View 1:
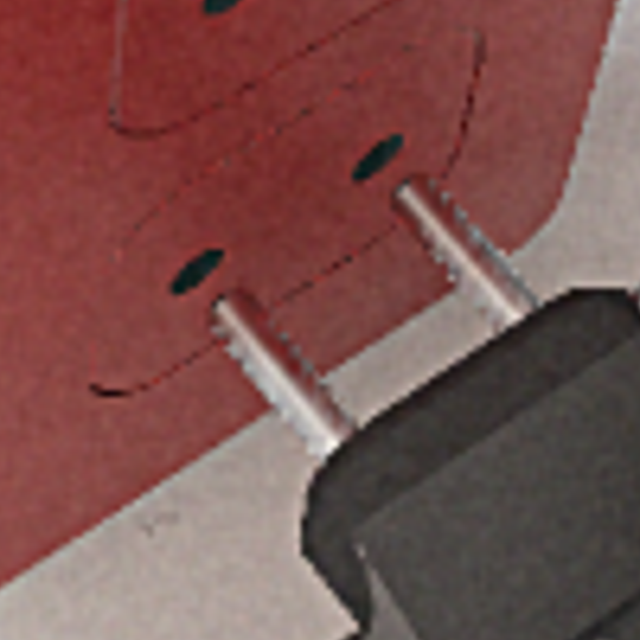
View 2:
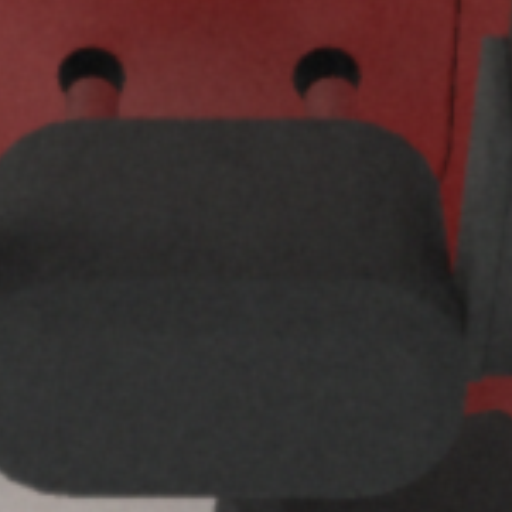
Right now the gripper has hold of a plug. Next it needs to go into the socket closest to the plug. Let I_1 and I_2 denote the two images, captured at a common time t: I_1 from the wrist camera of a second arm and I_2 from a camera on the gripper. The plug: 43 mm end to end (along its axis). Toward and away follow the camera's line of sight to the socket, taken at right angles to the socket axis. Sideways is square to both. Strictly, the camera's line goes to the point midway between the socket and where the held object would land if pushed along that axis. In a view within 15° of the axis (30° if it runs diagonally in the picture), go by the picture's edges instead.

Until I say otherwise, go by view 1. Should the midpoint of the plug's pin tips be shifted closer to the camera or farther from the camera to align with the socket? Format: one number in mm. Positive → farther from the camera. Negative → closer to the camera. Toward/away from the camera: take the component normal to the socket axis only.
-0.2

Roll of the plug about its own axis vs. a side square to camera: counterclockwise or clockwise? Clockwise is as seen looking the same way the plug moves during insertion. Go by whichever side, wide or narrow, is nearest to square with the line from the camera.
Clockwise

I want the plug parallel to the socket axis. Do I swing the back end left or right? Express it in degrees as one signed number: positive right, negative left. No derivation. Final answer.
-0.1
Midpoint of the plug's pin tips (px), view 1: [316, 244]
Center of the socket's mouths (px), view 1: [287, 214]
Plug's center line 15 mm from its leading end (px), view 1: [433, 381]
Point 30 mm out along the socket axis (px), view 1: [524, 492]
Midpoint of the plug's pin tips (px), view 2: [212, 99]
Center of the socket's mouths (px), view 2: [208, 77]
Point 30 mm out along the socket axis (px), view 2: [208, 275]
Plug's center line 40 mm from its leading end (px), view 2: [212, 384]
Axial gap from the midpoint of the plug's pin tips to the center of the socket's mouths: 3.5 mm
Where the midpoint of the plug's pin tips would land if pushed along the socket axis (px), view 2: [212, 78]
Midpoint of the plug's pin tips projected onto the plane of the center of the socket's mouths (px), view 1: [290, 213]
